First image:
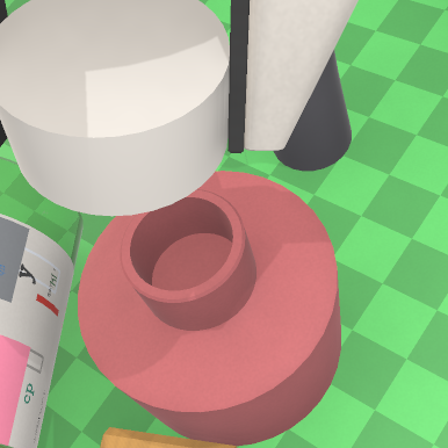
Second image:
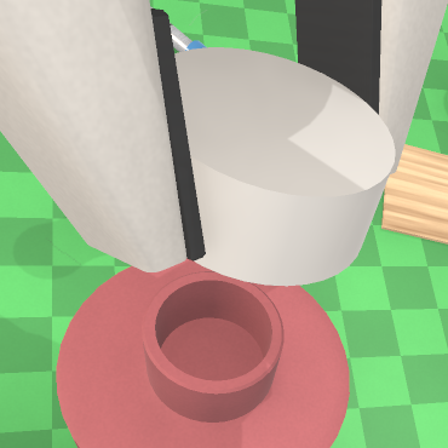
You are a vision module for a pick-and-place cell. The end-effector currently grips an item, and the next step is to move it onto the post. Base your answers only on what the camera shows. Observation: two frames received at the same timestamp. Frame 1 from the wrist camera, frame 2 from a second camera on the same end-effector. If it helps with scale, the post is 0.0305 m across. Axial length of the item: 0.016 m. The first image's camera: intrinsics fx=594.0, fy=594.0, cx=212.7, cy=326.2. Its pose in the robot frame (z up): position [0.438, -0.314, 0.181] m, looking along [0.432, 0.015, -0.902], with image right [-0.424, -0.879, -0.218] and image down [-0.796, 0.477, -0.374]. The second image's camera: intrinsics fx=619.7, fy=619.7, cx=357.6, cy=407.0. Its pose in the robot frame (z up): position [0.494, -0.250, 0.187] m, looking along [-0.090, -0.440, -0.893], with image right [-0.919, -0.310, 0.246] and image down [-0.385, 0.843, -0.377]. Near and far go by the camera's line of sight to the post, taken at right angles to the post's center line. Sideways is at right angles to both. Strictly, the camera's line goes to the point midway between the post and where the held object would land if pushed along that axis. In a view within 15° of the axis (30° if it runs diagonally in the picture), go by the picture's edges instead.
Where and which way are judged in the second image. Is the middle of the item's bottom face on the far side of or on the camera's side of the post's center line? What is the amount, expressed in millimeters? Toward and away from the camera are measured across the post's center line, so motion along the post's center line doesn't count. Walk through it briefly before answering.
The second image: leading end at (257, 208), post at (215, 328)
The first image: leading end at (122, 135), post at (180, 242)
Let g be the gap along the axis, d the offset away from the second image's camera, and s the offset to the right in the second image
s ≈ 5.0 mm
In the second image it looks 19.4 mm out along the axis: 0.49 g + 0.87 d - 0.03 s = 19.4
In the first image it looks -0.1 mm across the axis (right is positive): 0.95 d + 0.31 s = -0.1
Solving: g = 43.0 mm, d = -1.7 mm
Answer: camera's side, 1.7 mm
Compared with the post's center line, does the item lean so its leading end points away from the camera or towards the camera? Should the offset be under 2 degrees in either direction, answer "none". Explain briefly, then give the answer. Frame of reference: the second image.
If it were straight, the item would be seen about 40° from end-on
It's seen about 54° from end-on
Its upper end leans 54 - 40 = 14° away from the camera, so its leading end points towards the camera
Answer: towards
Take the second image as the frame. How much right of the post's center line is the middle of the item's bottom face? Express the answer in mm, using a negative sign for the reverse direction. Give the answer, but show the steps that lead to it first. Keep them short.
Leading end at (257, 208), post at (215, 328)
Gap along the axis ≈ 43.2 mm
Pushed straight on, it lands at (237, 339)
Its miss has a component of 23.5 px right
Scale that way ≈ 4.68 px/mm
Offset = 23.5 / 4.68 = 5.0 mm
Answer: +5.0
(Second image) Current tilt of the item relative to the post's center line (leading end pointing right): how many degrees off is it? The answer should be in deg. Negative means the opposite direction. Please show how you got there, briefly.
Leading end at (257, 208)
10 mm back along its center line: (269, 151)
If it were straight, that would be at (264, 161)
The difference has a component of 4.0 px right
At about 7.1 px/mm, that's 4.0 / 7.1 = 0.6 mm
Its upper end leans asin(0.6 / 10) = 3° that way, so its leading end points left
Answer: -3
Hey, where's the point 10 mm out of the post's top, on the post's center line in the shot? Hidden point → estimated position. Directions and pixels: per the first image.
(168, 219)
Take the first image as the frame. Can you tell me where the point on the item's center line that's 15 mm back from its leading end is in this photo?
(107, 53)
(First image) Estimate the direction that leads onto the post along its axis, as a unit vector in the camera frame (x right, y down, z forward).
[0.22, 0.37, 0.90]
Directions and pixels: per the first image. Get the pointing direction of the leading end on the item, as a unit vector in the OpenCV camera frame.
[0.00, 0.49, 0.87]
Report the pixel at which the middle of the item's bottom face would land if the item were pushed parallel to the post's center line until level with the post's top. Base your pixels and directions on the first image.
(189, 259)
